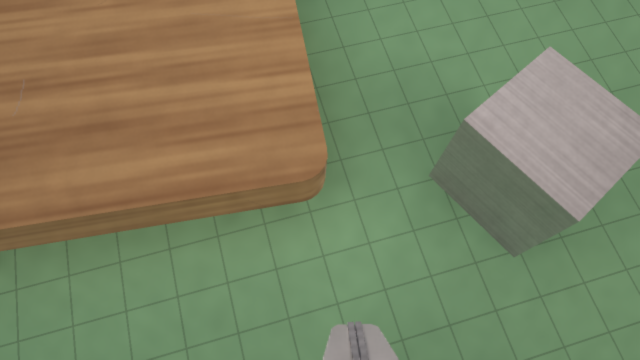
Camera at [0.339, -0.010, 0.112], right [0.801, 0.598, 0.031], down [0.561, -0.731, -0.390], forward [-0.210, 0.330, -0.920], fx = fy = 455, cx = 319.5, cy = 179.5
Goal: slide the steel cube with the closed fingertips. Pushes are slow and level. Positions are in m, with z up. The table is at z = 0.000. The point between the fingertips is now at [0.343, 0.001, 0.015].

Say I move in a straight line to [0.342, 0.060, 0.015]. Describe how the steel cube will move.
It slides, and turns clockwise by about 25° (seen from above).
